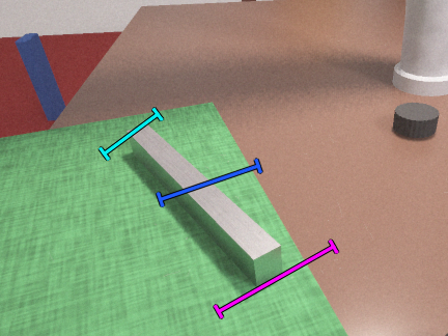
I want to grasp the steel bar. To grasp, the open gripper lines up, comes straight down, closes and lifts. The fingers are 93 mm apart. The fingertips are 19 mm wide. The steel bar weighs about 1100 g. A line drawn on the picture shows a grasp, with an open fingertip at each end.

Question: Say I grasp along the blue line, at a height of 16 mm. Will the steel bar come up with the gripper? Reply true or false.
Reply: true
